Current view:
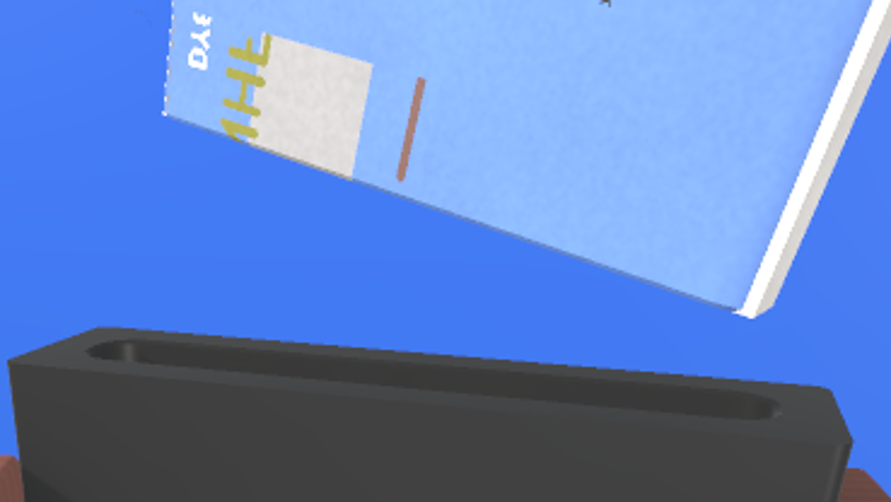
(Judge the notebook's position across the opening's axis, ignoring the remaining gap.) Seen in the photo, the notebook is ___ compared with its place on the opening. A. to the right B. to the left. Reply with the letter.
A

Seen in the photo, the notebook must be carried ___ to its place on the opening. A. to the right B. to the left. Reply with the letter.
B

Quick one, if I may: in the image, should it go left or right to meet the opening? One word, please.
left

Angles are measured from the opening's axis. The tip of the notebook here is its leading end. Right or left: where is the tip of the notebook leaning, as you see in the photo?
left

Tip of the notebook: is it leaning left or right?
Left.

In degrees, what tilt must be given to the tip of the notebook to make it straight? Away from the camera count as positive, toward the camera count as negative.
-7°

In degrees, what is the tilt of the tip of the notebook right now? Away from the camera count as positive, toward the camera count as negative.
+7°

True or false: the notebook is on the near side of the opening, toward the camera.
False

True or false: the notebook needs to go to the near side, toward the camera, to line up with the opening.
True

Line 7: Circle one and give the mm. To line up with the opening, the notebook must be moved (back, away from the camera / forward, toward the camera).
Forward, toward the camera, 8.0 mm
